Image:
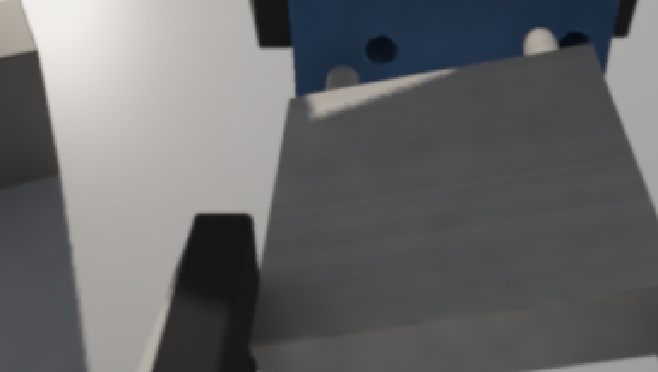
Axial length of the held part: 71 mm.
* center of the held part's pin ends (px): (439, 60)
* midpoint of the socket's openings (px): (478, 48)
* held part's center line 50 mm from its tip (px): (455, 235)
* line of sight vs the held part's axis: 31.9°
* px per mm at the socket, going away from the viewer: 4.2
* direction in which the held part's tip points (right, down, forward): [0.01, -0.56, 0.83]
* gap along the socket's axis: 4 mm
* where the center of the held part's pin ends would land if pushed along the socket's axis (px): (437, 50)

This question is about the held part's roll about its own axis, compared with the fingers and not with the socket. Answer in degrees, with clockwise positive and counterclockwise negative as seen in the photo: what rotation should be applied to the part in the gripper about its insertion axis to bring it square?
+12.6°

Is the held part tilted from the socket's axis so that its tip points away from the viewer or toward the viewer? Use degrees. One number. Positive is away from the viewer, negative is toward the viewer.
1.2

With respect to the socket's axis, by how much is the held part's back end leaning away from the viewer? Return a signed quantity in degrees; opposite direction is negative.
-1.2

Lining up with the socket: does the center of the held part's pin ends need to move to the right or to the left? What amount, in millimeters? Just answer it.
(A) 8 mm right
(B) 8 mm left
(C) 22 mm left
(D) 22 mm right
A

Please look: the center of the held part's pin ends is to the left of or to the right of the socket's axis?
left

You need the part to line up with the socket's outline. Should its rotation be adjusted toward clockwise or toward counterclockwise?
It should be adjusted toward clockwise.
